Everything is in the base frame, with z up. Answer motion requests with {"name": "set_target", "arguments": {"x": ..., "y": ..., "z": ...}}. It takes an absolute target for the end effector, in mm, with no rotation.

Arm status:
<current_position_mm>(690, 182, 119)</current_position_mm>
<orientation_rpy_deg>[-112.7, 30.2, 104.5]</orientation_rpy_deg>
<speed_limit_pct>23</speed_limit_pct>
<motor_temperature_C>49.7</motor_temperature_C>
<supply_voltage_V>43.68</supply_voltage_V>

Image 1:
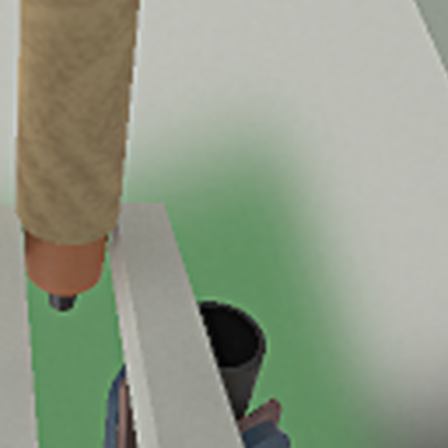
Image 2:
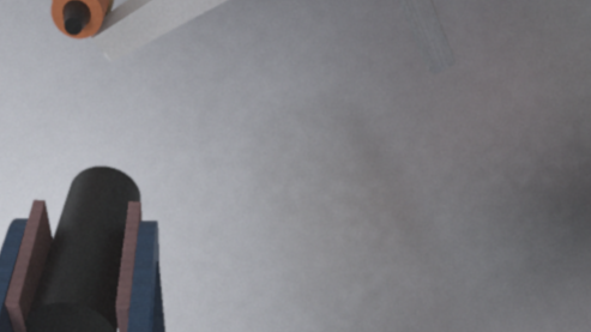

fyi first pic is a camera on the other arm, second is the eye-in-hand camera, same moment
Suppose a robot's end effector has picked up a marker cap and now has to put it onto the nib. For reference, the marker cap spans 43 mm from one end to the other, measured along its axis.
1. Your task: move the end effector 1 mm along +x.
{"name": "set_target", "arguments": {"x": 691, "y": 182, "z": 119}}

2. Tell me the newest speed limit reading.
23%
